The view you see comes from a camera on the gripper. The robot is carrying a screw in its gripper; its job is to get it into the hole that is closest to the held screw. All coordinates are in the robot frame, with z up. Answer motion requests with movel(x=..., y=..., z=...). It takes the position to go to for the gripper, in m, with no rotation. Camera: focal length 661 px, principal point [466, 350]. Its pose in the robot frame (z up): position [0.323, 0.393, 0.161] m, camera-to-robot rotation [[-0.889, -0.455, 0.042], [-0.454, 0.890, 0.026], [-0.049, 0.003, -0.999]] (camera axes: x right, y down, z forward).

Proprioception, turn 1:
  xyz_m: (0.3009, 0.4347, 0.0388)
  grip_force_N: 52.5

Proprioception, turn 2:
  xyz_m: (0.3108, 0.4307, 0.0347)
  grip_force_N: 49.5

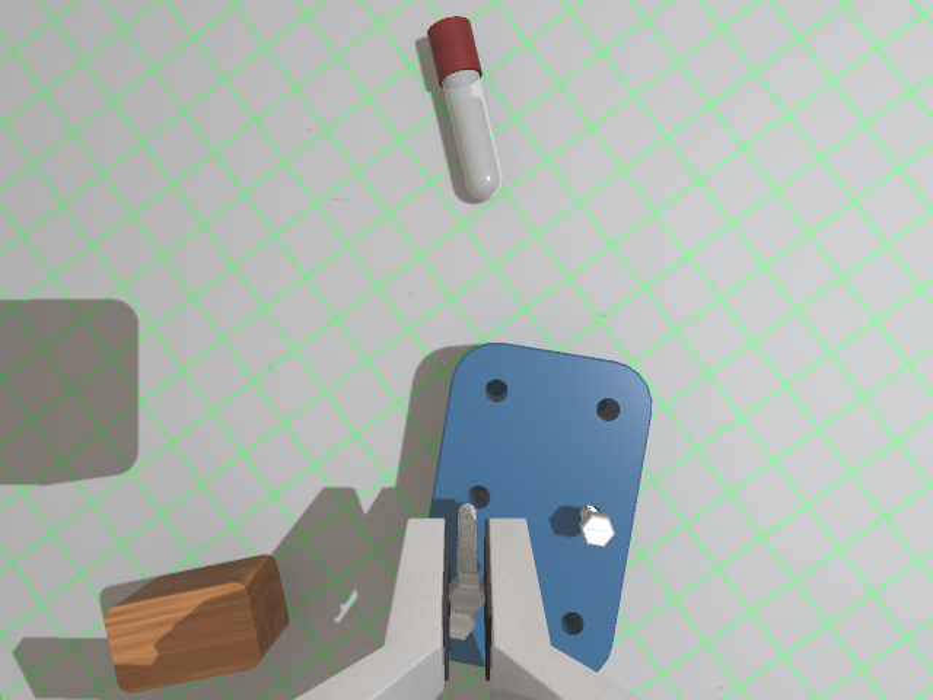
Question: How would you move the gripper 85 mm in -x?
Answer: movel(x=0.2258, y=0.4307, z=0.0347)

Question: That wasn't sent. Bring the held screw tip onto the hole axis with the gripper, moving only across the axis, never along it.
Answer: movel(x=0.3097, y=0.4271, z=0.0347)
